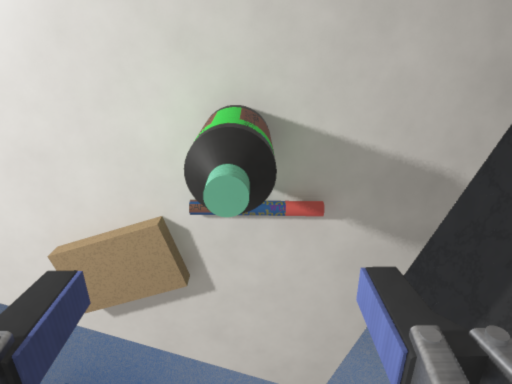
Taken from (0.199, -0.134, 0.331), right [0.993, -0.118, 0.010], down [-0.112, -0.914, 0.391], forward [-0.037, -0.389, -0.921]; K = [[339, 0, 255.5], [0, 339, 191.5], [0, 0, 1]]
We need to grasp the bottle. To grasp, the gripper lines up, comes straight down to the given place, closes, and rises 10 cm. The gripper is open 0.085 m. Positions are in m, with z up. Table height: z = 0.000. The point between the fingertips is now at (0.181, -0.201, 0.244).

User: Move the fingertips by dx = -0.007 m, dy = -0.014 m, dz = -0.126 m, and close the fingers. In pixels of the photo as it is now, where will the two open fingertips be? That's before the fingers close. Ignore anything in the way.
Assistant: (168, 182) and (294, 181)

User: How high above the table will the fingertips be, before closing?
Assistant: 0.118 m

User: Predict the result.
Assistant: It's held firmly, and lifts cleanly.
